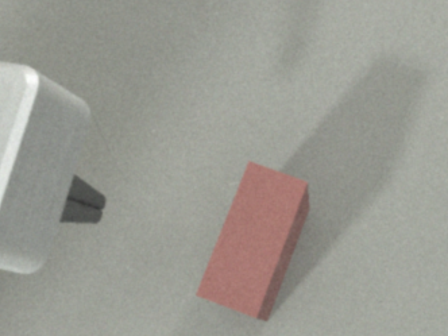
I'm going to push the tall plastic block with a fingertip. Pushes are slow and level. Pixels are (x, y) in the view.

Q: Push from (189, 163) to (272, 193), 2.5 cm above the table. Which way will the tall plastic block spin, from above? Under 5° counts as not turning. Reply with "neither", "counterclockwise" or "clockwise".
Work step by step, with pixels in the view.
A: In the view, it goes mostly right.
The center of mass is at (258, 247).
The push's line passes above the center of mass.
Pushing right, above the center of mass, turns it clockwise.
Answer: clockwise
